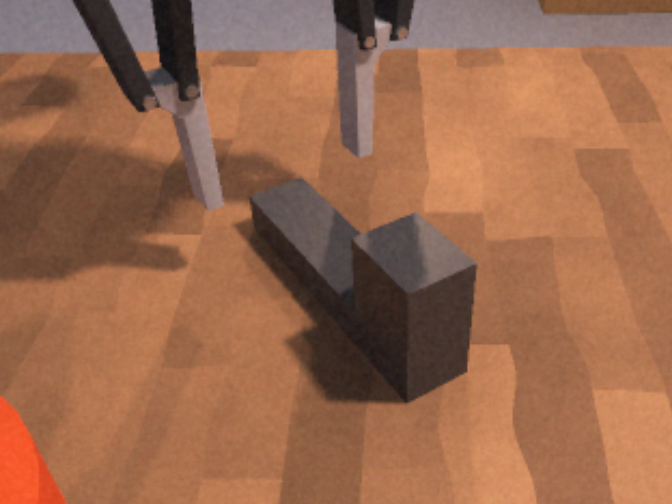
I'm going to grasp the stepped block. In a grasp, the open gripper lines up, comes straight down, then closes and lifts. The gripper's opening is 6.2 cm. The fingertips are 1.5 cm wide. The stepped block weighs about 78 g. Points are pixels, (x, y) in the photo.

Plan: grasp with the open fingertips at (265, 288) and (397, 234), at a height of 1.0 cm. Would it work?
Yes.
